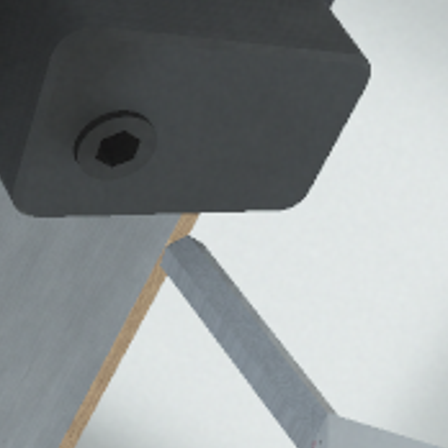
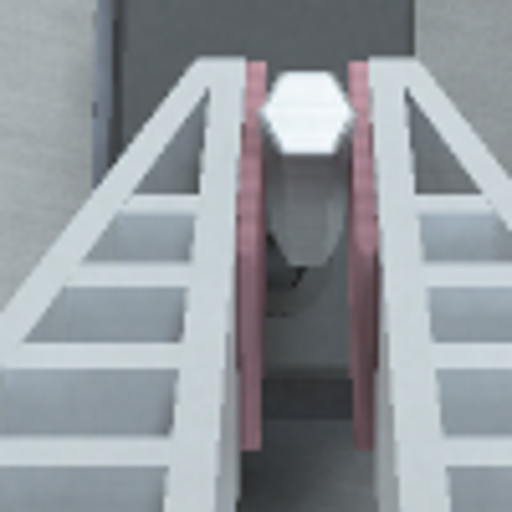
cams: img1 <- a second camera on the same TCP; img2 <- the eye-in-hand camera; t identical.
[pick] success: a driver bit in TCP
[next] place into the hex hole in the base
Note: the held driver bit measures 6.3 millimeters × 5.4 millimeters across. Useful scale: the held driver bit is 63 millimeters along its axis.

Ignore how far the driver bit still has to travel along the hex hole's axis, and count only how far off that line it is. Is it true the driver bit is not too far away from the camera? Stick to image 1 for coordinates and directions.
No
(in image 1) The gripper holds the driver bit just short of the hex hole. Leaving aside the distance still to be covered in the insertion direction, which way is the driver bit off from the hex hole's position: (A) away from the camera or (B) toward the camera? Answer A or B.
A
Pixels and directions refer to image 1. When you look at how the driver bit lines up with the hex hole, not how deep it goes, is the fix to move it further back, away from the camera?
No
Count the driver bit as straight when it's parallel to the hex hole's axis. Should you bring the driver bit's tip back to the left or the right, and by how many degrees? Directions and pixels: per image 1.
The right, 5.8°
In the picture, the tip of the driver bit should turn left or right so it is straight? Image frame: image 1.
right
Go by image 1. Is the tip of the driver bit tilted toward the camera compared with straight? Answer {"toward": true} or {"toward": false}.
{"toward": false}
